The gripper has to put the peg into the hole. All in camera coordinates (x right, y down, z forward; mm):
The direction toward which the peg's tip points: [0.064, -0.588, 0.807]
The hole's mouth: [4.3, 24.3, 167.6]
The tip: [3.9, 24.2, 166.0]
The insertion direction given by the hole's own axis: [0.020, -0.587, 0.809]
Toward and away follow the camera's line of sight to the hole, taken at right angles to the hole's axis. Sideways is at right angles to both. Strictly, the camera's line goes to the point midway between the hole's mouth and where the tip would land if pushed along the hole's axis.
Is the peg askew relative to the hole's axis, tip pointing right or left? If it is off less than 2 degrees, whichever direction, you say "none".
right
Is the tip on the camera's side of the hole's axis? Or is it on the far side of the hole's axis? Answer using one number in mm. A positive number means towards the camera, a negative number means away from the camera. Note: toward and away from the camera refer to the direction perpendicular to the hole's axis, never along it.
1.0
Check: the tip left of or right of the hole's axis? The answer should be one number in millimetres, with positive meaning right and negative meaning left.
-0.3
